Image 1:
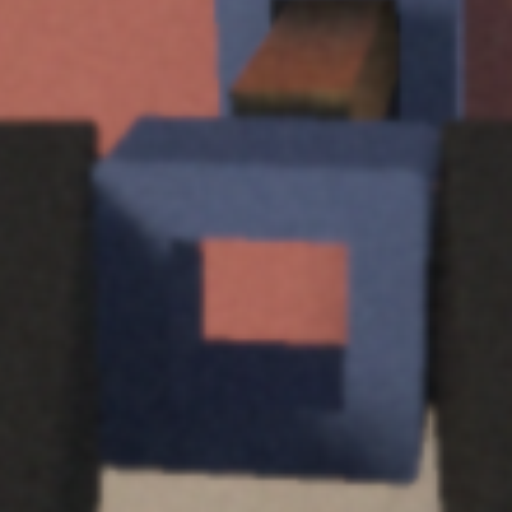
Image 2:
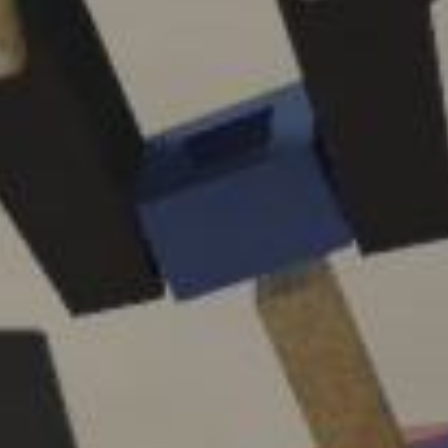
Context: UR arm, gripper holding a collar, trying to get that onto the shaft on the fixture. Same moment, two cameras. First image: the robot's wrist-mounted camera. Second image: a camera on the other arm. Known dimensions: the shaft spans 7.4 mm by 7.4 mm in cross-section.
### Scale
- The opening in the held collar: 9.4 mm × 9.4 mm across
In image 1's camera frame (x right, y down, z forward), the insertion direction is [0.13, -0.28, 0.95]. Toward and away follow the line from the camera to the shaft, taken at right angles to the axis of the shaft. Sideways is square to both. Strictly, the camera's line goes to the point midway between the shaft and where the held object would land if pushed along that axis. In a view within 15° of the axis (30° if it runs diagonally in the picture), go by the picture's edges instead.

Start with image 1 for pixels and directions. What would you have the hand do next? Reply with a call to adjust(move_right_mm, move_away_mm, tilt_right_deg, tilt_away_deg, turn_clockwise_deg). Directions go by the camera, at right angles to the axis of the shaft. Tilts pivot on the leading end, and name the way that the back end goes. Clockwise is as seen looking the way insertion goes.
adjust(-2.4, -4.6, 0, 0, -2)
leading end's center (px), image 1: (283, 264)
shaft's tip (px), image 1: (291, 149)
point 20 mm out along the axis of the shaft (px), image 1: (244, 243)
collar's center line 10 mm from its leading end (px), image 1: (260, 319)
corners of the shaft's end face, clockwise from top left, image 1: (228, 90), (349, 89), (352, 207), (233, 207)
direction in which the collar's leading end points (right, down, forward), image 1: [0.13, -0.28, 0.95]
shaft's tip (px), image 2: (289, 277)
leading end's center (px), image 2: (266, 237)
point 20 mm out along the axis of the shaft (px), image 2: (215, 104)
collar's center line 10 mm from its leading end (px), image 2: (228, 149)
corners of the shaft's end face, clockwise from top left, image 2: (254, 273), (324, 249), (326, 280), (254, 305)
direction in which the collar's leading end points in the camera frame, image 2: [0.46, 0.81, 0.36]
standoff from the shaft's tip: 7 mm
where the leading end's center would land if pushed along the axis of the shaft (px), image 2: (292, 298)
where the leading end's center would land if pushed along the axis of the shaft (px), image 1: (297, 230)
